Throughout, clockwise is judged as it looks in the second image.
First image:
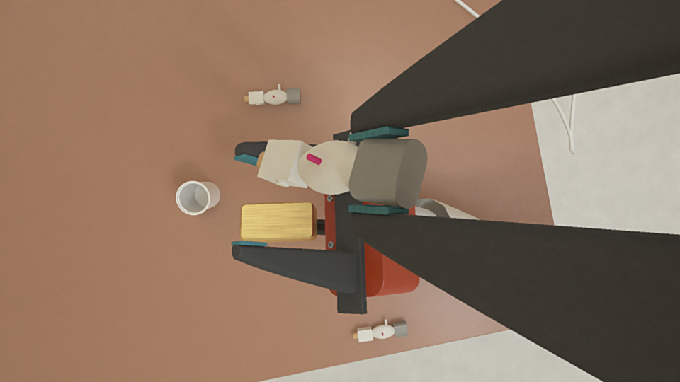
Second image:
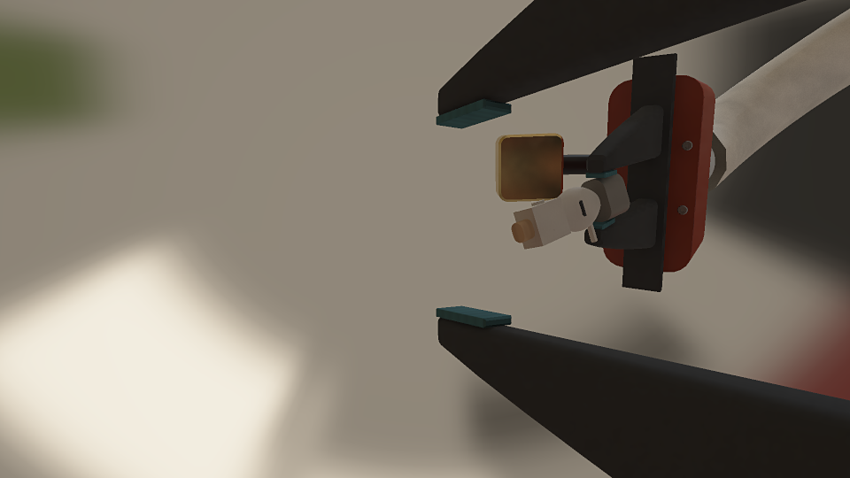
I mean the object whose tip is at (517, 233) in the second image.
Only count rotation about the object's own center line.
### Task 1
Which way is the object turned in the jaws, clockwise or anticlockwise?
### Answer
anticlockwise

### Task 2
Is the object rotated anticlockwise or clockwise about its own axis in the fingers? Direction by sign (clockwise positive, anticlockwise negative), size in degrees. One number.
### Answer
-16.8
